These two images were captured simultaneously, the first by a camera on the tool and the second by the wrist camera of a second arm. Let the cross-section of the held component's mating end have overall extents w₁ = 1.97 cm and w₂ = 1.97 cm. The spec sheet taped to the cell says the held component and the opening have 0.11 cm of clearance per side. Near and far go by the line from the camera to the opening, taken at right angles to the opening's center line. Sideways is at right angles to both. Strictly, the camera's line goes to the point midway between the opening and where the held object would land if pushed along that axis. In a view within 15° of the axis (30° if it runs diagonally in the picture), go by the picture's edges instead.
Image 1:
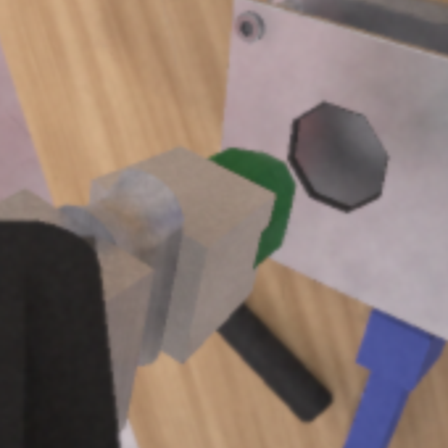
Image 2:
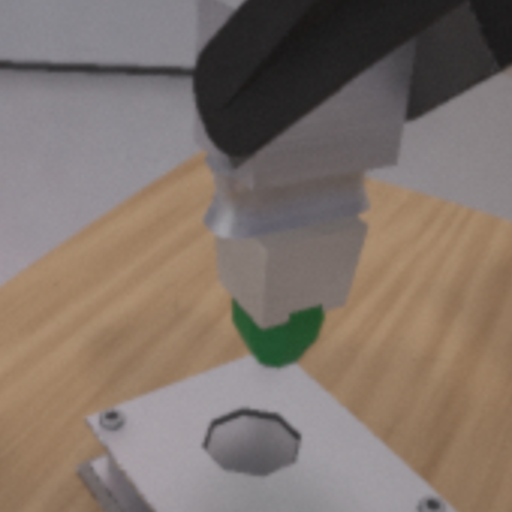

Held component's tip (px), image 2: (275, 352)
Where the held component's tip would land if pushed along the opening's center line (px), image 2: (268, 431)
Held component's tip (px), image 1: (269, 182)
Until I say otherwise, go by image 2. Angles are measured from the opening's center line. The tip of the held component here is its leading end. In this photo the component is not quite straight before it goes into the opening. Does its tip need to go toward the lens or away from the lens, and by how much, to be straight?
Toward the lens, 1.5°
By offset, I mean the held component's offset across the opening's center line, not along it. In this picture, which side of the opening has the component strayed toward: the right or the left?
It has strayed toward the right.
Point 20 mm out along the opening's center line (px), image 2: (256, 377)
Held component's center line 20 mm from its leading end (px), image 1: (205, 228)
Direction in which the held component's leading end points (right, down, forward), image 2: [-0.03, 0.70, 0.72]
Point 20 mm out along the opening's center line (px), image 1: (283, 196)
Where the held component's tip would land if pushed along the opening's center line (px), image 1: (337, 134)
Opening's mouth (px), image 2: (252, 440)
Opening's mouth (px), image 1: (336, 158)
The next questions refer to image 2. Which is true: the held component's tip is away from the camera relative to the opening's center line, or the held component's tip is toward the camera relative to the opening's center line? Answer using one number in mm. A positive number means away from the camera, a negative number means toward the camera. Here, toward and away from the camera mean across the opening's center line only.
+4
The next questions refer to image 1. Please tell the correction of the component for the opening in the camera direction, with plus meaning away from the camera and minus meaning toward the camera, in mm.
+4 mm
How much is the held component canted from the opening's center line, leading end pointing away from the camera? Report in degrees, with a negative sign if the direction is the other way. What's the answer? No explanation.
+1.3
